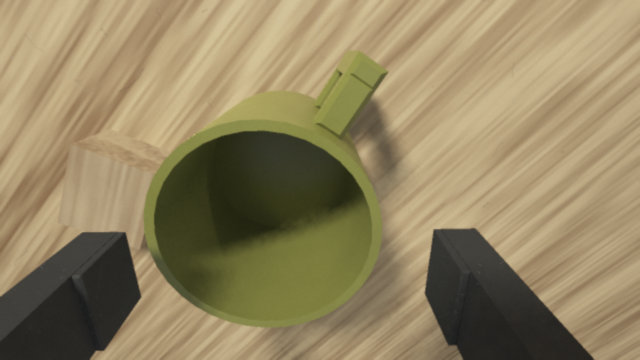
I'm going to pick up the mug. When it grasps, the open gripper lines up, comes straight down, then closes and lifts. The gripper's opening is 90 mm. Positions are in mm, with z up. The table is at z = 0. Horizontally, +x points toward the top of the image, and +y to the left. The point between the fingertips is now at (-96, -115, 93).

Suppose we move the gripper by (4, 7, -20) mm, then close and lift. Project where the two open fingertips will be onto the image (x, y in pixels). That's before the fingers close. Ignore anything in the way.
(140, 222) and (392, 220)

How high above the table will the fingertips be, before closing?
74 mm

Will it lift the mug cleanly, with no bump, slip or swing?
Yes.

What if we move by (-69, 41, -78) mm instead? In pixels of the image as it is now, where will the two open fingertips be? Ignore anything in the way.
(153, 284) and (304, 282)

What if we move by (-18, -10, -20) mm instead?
(195, 274) and (431, 271)
